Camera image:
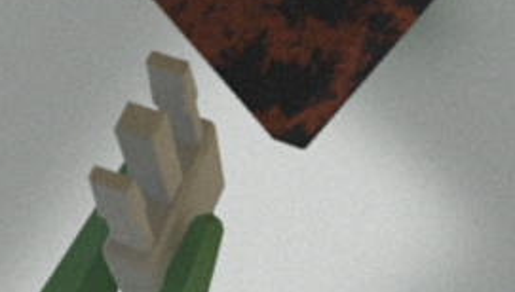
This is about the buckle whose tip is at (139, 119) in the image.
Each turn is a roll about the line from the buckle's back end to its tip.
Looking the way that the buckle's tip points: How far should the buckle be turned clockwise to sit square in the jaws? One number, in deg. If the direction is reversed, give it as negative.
-25
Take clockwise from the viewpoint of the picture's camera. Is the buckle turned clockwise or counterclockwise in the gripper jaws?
counterclockwise
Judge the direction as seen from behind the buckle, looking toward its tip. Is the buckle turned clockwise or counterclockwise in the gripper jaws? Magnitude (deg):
clockwise, 25°
